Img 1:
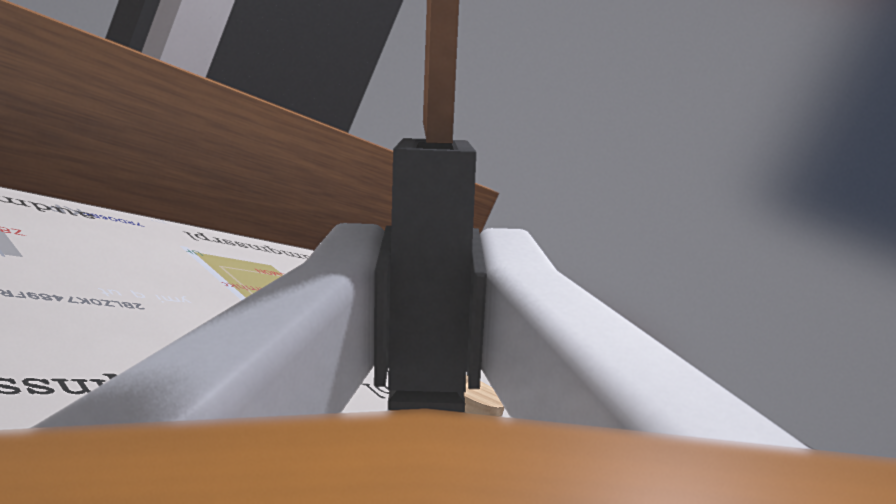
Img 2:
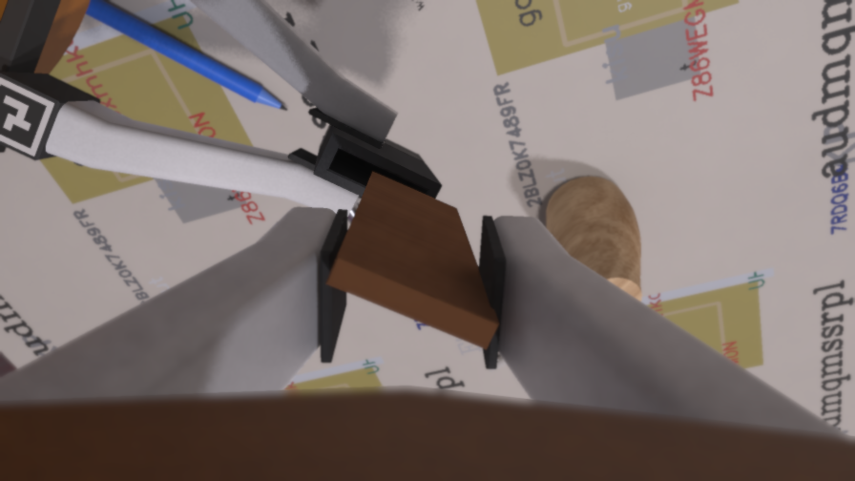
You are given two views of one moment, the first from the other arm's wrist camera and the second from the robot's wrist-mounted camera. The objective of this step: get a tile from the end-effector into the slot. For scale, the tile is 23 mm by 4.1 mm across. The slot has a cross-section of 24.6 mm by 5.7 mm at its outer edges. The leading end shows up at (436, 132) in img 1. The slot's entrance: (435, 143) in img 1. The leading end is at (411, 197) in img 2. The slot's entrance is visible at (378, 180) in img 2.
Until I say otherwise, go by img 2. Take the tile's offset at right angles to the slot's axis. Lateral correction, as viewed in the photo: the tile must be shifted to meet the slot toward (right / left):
Left

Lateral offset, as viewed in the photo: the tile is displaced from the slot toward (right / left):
Right

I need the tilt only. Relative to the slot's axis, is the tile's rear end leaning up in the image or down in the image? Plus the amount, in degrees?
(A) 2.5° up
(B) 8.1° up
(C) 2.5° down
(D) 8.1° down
A

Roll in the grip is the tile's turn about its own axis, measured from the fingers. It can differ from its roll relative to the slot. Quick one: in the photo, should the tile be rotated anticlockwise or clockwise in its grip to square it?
It should be rotated anticlockwise in its grip.

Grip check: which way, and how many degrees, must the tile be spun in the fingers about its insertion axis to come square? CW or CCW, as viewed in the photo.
CCW 21.4°

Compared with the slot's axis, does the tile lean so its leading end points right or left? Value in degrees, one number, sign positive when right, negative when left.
5.5

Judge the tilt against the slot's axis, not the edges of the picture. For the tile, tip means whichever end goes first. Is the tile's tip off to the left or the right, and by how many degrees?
The right, 5.5°

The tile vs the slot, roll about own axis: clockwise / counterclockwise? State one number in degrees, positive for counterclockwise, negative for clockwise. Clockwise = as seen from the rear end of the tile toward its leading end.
2.7

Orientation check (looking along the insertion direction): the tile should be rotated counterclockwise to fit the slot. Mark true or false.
False

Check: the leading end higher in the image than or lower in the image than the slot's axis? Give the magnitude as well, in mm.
lower, 4 mm

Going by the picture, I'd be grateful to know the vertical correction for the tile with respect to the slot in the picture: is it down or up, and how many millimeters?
Up, 4 mm
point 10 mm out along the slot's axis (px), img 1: (437, 78)
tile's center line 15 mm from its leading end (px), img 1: (440, 40)
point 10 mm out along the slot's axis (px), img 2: (381, 187)
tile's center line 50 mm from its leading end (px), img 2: (412, 243)
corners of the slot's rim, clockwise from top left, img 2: (338, 148), (427, 190), (417, 210), (328, 169)
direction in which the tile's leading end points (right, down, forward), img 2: [-0.03, -0.23, 0.97]
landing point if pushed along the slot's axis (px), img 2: (411, 196)
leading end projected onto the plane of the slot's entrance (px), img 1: (436, 140)

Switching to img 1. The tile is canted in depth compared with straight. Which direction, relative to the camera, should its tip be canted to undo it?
Toward the camera

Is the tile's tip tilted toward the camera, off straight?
No.
